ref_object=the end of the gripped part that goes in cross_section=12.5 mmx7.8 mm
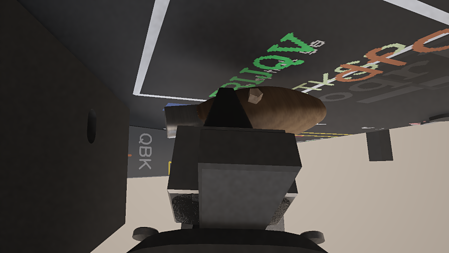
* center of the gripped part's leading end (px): (165, 122)
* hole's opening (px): (91, 126)
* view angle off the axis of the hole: 69.4°
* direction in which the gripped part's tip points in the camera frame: [-0.96, 0.09, -0.28]
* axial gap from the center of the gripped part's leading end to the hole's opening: 0.0272 m
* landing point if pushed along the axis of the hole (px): (84, 122)
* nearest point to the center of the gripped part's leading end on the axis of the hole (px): (167, 126)
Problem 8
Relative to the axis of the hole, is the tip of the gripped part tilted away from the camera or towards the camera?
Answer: towards
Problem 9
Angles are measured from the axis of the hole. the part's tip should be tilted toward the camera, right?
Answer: no
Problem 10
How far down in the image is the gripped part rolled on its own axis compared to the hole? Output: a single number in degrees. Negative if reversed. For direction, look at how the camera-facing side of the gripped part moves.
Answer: -30.7
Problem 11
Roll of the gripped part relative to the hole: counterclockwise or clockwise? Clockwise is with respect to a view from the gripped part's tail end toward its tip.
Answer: clockwise
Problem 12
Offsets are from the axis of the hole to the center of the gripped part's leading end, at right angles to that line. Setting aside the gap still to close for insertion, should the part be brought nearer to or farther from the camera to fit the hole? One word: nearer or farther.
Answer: farther
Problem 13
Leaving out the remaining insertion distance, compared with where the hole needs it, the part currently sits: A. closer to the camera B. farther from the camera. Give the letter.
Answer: A
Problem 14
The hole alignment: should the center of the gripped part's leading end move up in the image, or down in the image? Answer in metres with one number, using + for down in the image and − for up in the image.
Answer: +0.0014
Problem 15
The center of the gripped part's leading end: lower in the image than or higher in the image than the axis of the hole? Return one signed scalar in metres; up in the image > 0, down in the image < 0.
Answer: +0.0014
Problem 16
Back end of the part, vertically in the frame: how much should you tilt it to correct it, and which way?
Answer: 4.8°, down
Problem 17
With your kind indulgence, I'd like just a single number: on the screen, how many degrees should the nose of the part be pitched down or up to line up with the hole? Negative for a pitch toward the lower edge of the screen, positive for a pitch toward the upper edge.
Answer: +4.8°
